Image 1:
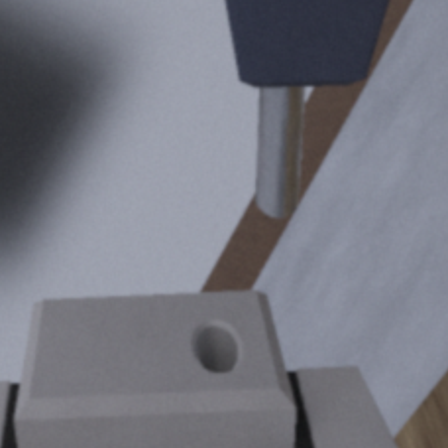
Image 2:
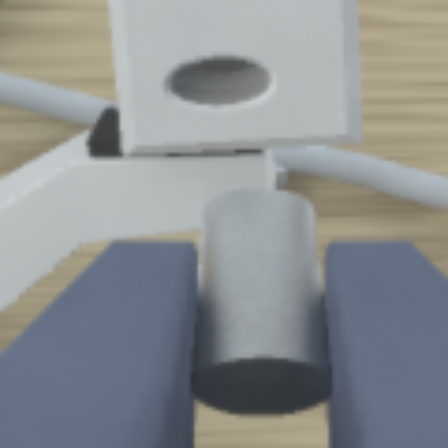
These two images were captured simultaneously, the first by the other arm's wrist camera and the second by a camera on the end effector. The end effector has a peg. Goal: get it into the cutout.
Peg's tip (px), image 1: (276, 198)
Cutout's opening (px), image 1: (216, 345)
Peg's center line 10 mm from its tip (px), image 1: (281, 110)
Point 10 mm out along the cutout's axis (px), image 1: (216, 269)
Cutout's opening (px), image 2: (220, 83)
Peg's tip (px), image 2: (258, 212)
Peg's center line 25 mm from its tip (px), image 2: (261, 352)
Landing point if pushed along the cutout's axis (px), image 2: (258, 147)
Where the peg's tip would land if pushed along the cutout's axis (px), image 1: (272, 327)

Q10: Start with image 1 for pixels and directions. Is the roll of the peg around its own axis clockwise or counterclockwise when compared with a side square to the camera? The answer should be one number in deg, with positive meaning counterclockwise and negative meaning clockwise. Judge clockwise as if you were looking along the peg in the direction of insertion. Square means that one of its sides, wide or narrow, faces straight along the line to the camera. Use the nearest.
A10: 6

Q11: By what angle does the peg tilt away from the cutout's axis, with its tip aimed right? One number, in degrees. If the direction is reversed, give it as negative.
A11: -1

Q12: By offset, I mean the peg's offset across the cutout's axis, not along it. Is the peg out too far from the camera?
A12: Yes

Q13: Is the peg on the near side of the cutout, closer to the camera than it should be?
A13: No
